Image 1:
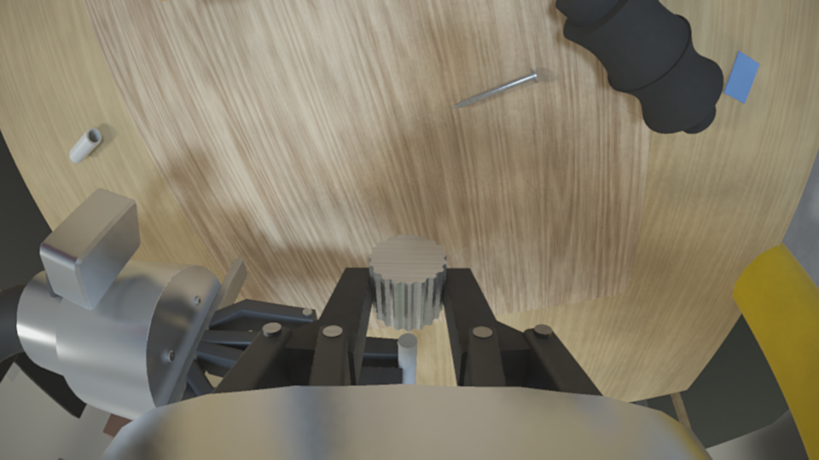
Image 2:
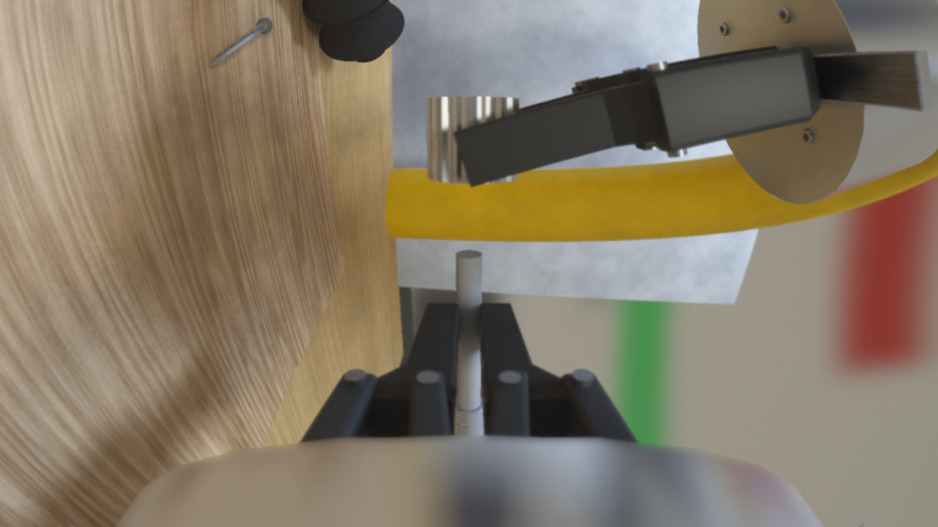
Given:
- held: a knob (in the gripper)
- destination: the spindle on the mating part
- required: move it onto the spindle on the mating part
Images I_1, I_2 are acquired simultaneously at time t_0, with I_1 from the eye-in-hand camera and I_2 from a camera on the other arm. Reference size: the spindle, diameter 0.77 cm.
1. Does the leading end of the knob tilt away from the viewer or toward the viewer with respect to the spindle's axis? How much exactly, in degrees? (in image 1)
0 degrees

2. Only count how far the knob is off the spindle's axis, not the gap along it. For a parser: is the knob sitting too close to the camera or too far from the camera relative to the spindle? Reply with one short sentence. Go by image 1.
It is too close to the camera.

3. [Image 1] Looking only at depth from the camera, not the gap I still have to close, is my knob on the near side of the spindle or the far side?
It's on the near side.
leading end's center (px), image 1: x=407, y=304
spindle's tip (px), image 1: x=407, y=340
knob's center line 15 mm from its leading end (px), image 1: x=407, y=273
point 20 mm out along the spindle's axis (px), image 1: x=408, y=306
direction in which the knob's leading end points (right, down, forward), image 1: [-0.01, 0.82, 0.58]
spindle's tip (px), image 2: x=468, y=254
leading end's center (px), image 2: x=472, y=177
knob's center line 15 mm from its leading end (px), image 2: x=472, y=122
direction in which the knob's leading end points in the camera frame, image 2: [0.00, 0.94, 0.34]
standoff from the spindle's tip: 23 mm
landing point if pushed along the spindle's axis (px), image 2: x=472, y=254
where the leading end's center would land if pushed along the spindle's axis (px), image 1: x=407, y=342

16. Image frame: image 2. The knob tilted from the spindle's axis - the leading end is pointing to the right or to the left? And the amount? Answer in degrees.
0 degrees
